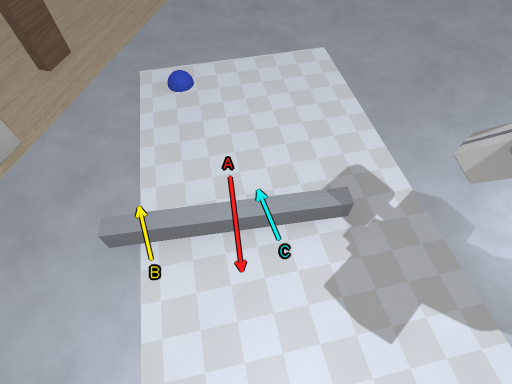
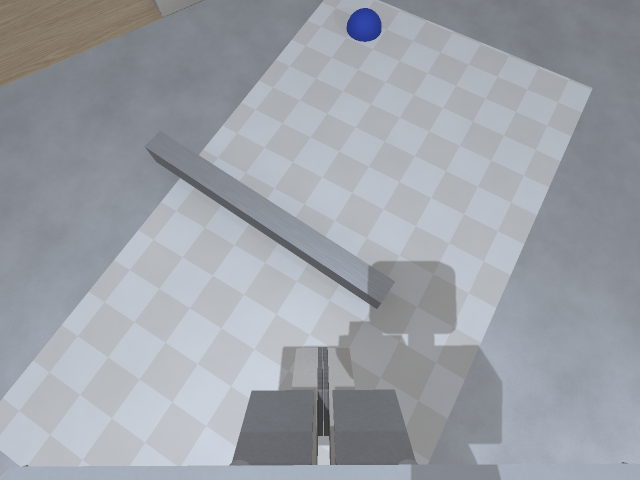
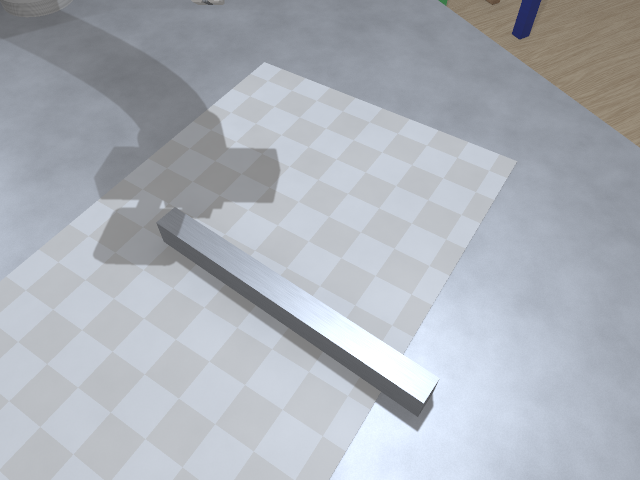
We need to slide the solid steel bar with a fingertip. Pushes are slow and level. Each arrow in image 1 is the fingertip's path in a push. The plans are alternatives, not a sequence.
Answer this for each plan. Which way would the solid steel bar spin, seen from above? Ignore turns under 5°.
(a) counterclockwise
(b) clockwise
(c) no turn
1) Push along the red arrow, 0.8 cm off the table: b
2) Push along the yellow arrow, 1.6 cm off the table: b
